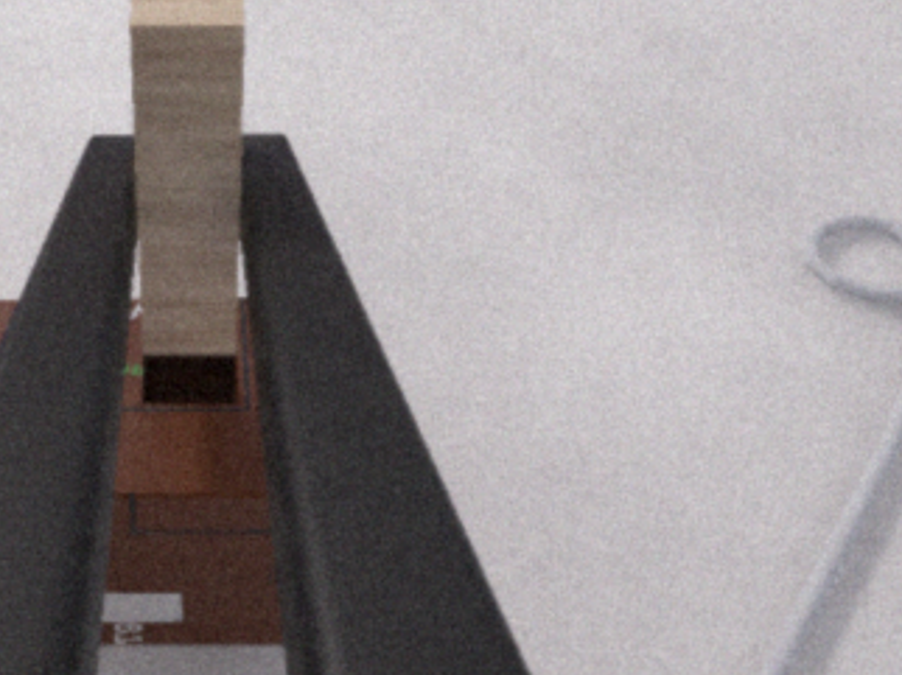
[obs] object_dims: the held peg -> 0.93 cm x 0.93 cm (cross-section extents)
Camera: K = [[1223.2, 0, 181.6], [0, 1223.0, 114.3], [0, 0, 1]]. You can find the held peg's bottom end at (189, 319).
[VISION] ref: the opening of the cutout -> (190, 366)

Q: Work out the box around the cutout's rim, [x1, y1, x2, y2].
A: [141, 330, 239, 404]
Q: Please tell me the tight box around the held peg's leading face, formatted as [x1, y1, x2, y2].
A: [142, 286, 236, 354]
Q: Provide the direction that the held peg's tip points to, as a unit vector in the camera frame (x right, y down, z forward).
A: [0.01, 0.79, 0.61]
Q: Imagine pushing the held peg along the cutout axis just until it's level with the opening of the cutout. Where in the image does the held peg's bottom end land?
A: (189, 367)
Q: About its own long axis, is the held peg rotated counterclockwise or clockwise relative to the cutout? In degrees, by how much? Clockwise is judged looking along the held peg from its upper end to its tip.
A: 0.0°
